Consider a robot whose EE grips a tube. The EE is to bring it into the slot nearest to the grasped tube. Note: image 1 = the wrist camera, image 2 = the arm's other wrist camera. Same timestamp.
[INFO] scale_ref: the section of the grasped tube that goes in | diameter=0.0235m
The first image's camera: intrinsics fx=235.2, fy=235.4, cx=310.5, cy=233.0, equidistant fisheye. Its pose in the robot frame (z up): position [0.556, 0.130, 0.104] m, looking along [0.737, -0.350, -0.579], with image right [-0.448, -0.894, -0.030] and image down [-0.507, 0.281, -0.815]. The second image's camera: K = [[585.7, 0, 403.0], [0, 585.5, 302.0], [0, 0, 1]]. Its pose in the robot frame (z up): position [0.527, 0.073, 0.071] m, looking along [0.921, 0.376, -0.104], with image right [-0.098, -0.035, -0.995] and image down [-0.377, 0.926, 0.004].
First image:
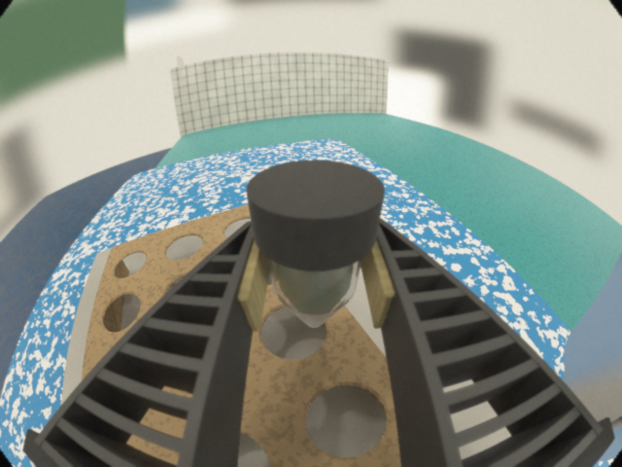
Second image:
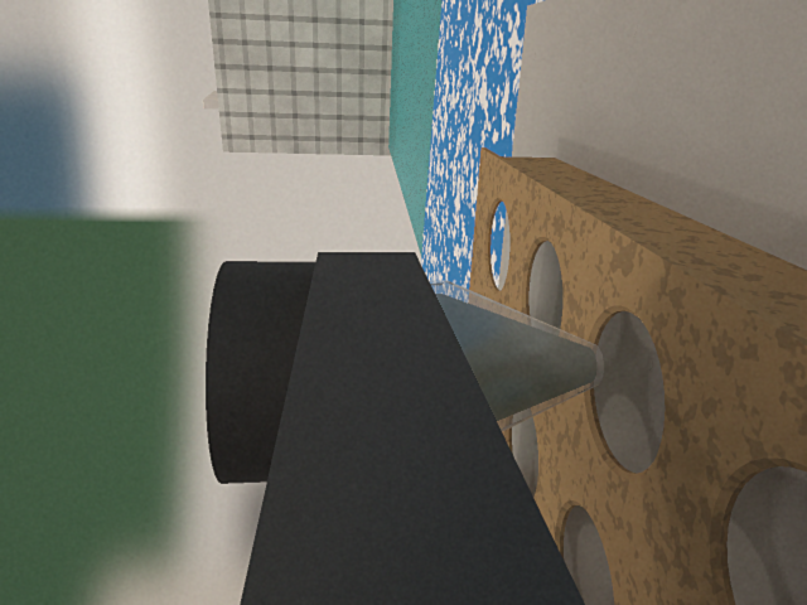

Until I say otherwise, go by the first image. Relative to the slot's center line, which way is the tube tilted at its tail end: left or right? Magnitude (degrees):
right, 1°
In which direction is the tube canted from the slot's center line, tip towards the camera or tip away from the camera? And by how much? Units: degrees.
away, 1°
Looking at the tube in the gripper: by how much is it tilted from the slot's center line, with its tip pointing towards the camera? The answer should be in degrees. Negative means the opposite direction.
-1
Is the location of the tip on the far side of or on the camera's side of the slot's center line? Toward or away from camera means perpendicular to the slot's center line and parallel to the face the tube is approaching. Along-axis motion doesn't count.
camera's side
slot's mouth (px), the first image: (293, 329)
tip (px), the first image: (314, 320)
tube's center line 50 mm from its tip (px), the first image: (315, 181)
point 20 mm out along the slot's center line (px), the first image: (287, 295)
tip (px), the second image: (594, 364)
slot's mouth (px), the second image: (618, 390)
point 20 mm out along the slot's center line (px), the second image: (489, 393)
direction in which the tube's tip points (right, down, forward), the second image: [0.99, 0.00, 0.13]
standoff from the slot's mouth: 0.66 cm
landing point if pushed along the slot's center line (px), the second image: (638, 364)
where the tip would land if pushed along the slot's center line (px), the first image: (314, 330)
